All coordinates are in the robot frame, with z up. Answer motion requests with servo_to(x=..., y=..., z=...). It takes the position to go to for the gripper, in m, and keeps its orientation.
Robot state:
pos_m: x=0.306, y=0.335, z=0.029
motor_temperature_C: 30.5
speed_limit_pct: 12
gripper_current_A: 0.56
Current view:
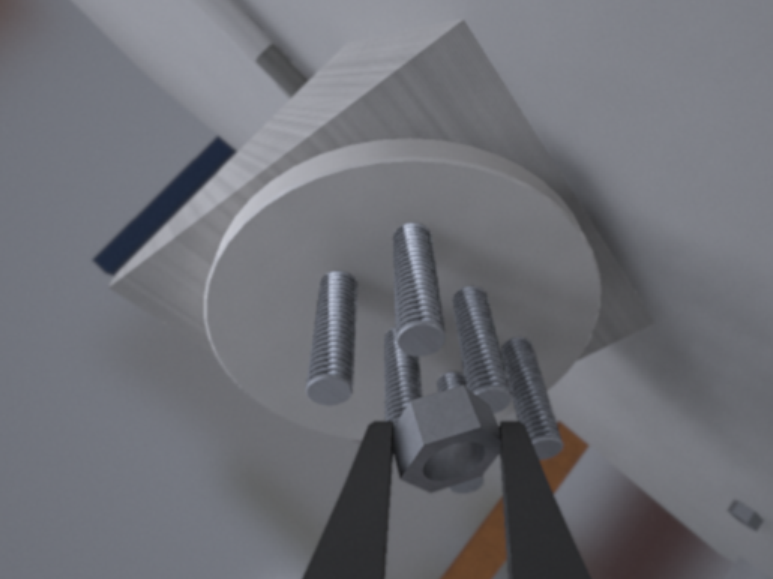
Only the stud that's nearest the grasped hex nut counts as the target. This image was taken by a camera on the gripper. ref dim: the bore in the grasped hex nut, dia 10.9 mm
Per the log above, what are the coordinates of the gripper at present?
x=0.306, y=0.335, z=0.029
